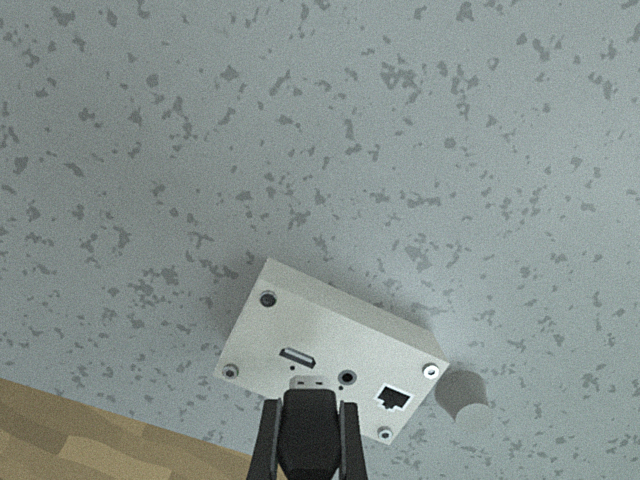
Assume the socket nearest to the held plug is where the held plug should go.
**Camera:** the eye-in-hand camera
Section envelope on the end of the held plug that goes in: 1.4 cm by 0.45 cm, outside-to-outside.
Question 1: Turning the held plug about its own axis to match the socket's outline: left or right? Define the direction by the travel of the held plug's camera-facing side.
right

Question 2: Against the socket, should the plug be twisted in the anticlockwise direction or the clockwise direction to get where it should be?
clockwise

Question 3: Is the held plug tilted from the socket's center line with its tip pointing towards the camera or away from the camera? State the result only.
away

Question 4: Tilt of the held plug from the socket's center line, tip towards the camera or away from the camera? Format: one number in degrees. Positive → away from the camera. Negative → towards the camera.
2.0

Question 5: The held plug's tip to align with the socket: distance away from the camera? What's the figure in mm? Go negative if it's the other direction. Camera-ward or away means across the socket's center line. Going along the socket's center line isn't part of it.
-0.5

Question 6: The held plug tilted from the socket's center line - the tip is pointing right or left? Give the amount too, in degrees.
1.0° left

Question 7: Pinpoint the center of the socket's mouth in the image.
[298, 357]

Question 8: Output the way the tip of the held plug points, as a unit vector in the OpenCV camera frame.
[-0.03, -0.28, 0.96]

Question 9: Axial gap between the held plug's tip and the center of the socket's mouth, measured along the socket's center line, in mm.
11.8 mm

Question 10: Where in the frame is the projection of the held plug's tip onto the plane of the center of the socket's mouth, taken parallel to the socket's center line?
[310, 358]

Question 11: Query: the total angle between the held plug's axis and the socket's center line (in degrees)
2.3
